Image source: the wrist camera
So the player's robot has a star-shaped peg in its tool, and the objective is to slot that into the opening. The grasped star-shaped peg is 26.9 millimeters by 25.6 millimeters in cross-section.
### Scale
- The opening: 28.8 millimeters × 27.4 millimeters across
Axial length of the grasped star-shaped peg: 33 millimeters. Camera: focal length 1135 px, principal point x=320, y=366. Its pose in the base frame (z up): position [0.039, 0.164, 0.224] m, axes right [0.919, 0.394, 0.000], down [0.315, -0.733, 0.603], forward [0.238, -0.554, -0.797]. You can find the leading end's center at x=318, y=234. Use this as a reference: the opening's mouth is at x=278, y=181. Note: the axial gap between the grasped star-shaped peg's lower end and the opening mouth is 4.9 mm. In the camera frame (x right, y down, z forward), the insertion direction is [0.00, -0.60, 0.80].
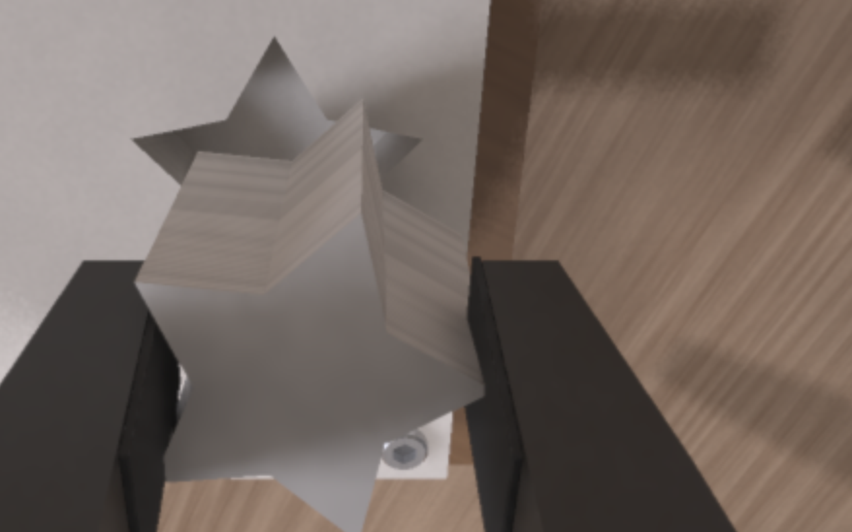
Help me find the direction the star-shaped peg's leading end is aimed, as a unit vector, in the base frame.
[0.11, -0.15, -0.98]

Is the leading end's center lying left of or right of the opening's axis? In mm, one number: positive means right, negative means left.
+4

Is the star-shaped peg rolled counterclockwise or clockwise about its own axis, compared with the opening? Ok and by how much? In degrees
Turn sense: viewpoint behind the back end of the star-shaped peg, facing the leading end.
17° clockwise

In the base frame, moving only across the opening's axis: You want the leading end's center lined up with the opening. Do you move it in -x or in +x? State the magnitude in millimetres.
5 mm -x

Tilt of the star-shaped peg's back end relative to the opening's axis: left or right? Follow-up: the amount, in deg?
3° left

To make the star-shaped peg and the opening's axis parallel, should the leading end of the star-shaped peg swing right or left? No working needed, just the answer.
left

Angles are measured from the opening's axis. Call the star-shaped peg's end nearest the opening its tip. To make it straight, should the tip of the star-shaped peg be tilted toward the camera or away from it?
The tip should be tilted 11° toward the camera.

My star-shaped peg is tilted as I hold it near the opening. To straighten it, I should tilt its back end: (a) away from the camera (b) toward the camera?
a

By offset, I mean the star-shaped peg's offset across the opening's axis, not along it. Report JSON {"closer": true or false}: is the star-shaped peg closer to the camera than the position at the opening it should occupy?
{"closer": false}

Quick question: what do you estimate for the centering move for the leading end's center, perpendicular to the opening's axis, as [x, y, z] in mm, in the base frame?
[-5.0, 1.3, 0.0]
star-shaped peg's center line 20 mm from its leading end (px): x=308, y=316
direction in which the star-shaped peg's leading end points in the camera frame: [0.04, -0.45, 0.89]
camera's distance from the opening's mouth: 11.6 cm
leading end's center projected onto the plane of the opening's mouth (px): x=318, y=209
